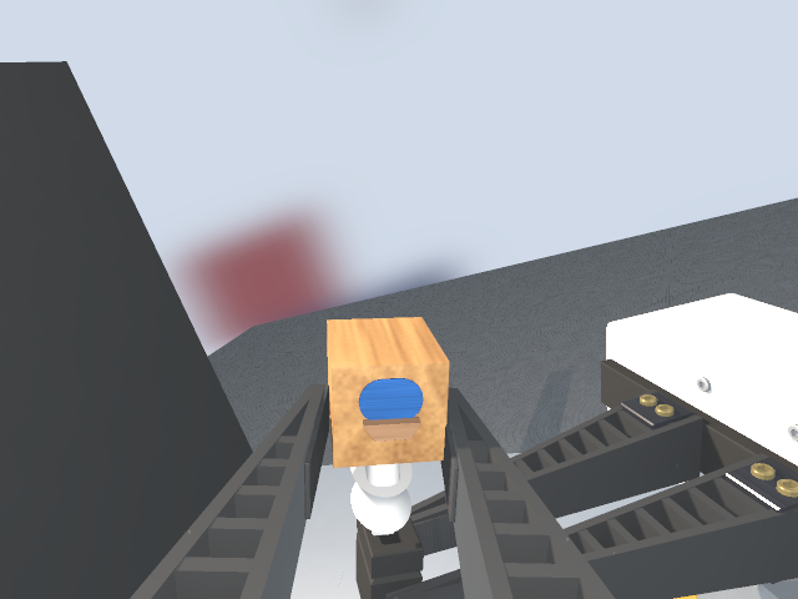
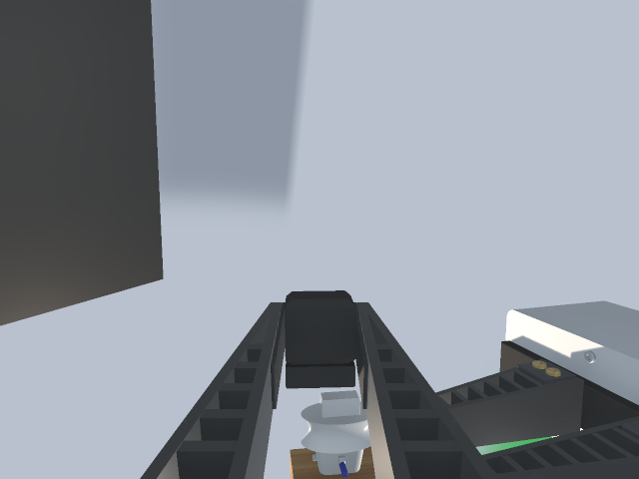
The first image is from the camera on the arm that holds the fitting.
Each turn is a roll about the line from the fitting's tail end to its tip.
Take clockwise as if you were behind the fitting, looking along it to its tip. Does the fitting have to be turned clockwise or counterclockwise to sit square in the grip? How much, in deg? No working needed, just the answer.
8° clockwise

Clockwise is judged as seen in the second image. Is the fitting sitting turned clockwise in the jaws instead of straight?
Yes

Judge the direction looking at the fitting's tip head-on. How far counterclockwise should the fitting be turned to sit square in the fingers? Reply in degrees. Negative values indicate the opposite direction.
8

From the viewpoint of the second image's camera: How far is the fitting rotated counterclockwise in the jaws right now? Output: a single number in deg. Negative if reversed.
-8
